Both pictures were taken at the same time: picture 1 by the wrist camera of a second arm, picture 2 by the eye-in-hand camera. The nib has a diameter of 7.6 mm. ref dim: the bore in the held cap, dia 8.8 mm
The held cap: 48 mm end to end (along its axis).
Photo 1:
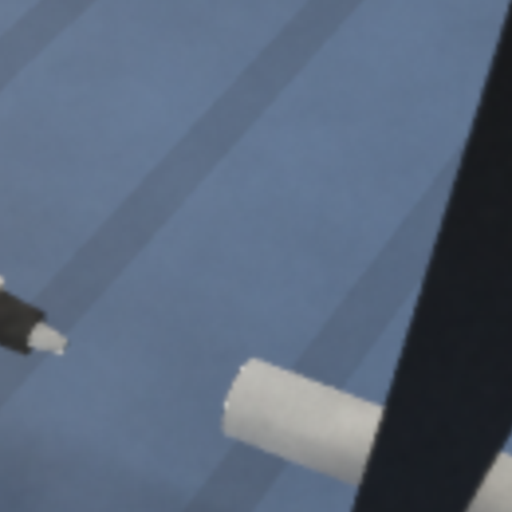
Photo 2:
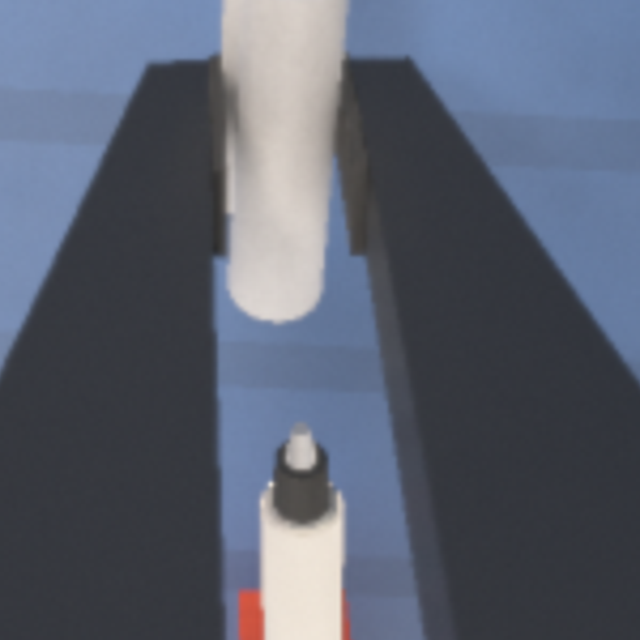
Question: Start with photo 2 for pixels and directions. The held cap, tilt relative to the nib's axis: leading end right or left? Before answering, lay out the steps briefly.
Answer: Leading end at (274,286)
30 mm back along its center line: (287,98)
If it were straight, that would be at (270,74)
The difference has a component of 16.8 px right
At about 9.01 px/mm, that's 16.8 / 9.01 = 1.9 mm
Its rear end leans asin(1.9 / 30) = 4° that way, so its leading end points left
Answer: left
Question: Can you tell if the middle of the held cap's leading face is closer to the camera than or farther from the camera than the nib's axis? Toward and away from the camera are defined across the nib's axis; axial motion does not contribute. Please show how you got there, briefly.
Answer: Photo 2: leading end at (274,286), nib at (301,429)
Photo 1: leading end at (238,396), nib at (65,347)
Let g be the gap along the axis, d the offset away from photo 2's camera, and s the offset to the right in photo 2
s ≈ -3.0 mm
In photo 2 it looks 16.1 mm out along the axis: 0.71 g + 0.7 d + 0.01 s = 16.1
In photo 1 it looks 24.4 mm out along the axis: 0.98 g + 0.17 d - 0.15 s = 24.4
Solving: g = 24.8 mm, d = -2.1 mm
Answer: closer
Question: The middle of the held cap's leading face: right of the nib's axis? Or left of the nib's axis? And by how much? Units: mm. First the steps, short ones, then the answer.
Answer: Leading end at (274,286), nib at (301,429)
Gap along the axis ≈ 25.0 mm
Pushed straight on, it lands at (277,443)
Its miss has a component of 23.7 px left
Scale that way ≈ 7.92 px/mm
Offset = 23.7 / 7.92 = 3.0 mm
Answer: left, 3.0 mm
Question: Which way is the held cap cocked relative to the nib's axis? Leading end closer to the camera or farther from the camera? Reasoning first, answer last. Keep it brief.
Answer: If it were straight, the held cap would be seen about 50° from end-on
It's seen about 42° from end-on
Its rear end leans 50 - 42 = 8° closer to the camera, so its leading end points farther from the camera
Answer: farther
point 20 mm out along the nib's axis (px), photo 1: (193,406)
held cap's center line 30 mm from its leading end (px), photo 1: (447,477)
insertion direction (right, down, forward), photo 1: [-0.87, -0.41, 0.27]
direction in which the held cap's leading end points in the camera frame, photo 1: [-0.84, -0.34, 0.41]
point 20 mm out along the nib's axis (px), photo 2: (299,305)
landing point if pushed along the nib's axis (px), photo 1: (76,323)
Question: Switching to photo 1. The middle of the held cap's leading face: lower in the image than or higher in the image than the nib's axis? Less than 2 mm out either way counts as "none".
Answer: higher
